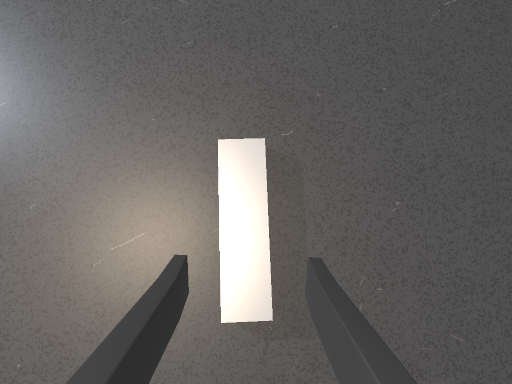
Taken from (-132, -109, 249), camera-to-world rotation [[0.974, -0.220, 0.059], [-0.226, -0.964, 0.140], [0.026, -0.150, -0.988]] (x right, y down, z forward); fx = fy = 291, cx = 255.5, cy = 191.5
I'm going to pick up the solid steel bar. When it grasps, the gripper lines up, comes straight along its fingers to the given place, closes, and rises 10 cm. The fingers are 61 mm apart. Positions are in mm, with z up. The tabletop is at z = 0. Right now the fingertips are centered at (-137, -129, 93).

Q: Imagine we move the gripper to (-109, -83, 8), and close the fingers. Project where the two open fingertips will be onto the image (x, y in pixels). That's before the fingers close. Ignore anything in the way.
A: (231, 198) and (304, 200)

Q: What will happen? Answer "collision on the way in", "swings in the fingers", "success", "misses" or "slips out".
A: collision on the way in

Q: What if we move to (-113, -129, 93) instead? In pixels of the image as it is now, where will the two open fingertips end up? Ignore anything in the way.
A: (232, 263) and (349, 266)

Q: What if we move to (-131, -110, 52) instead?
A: (204, 236) and (295, 237)
